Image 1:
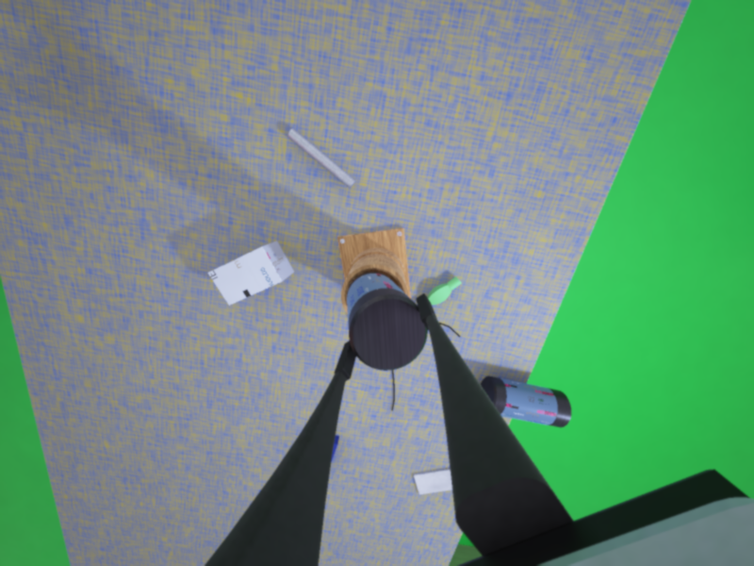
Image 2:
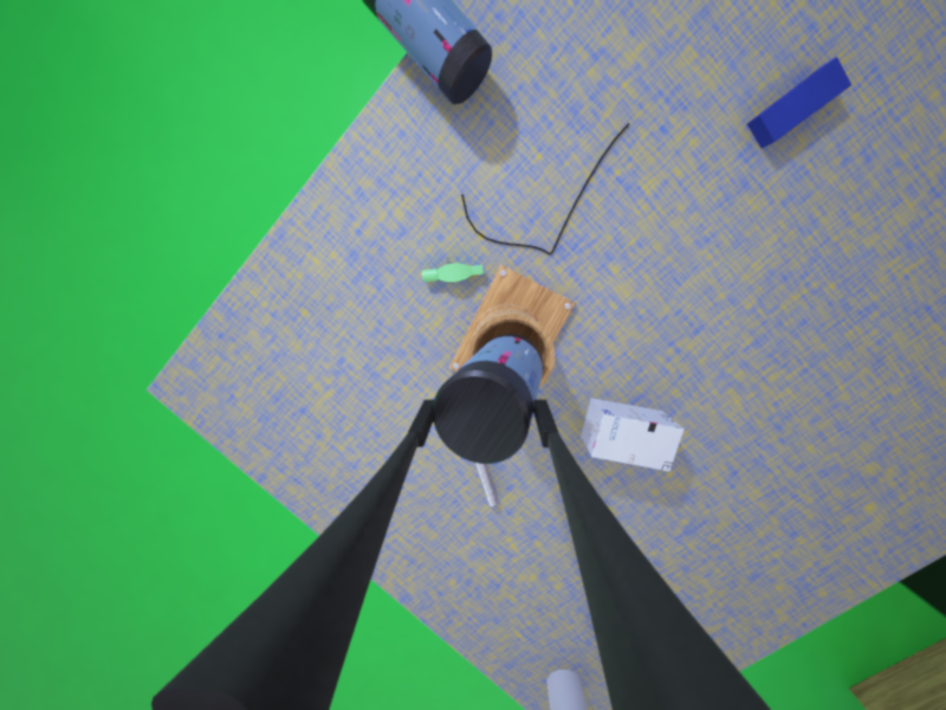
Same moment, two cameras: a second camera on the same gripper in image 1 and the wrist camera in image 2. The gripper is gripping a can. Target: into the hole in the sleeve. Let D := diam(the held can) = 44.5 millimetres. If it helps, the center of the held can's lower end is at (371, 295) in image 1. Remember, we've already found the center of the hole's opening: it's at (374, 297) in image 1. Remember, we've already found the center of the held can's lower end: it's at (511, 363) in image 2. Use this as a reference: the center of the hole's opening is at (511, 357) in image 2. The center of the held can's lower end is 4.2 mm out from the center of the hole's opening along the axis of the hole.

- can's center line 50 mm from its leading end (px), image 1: (378, 311)
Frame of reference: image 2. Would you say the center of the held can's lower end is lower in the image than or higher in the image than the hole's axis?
lower
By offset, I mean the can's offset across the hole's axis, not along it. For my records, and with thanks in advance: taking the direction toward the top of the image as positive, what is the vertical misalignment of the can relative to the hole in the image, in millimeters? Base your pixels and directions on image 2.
-3.7 mm
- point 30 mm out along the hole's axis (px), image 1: (372, 309)
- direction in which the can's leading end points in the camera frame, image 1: [-0.12, -0.17, 0.98]
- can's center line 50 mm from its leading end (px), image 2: (498, 386)
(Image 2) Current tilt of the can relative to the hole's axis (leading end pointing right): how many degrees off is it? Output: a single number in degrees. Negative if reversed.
11
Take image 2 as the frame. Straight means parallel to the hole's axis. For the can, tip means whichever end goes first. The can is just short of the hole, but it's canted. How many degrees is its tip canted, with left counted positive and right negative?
-11°
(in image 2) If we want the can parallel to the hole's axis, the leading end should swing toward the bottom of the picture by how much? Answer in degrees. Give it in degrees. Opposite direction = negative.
1
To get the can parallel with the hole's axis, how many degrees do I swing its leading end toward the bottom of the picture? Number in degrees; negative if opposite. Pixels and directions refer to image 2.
1
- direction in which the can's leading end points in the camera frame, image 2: [0.26, -0.23, 0.94]
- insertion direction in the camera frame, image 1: [0.03, -0.30, 0.95]
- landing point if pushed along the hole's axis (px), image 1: (371, 294)
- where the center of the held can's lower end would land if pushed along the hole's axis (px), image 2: (511, 362)
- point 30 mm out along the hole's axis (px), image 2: (513, 368)
